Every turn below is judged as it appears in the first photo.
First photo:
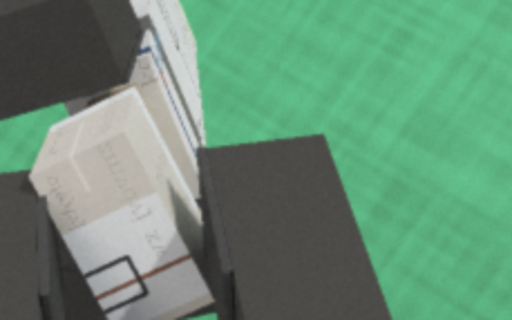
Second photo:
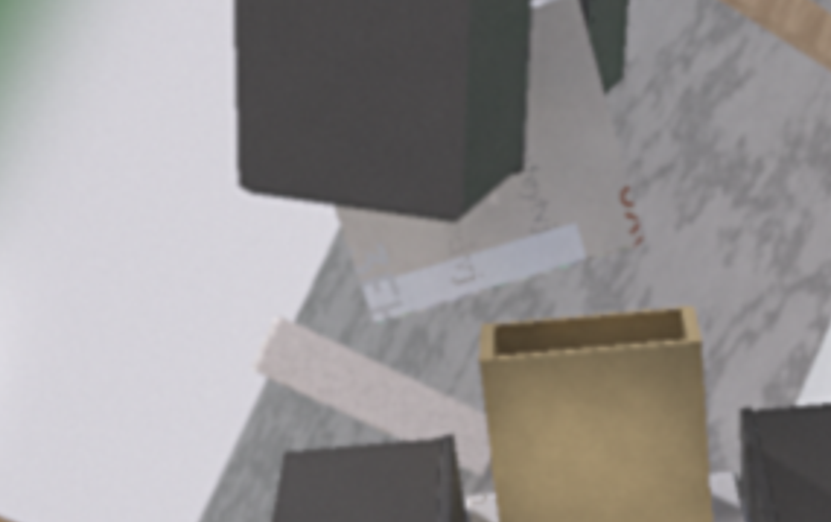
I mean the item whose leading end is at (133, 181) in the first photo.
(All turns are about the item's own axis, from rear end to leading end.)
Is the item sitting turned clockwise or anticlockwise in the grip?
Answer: anticlockwise
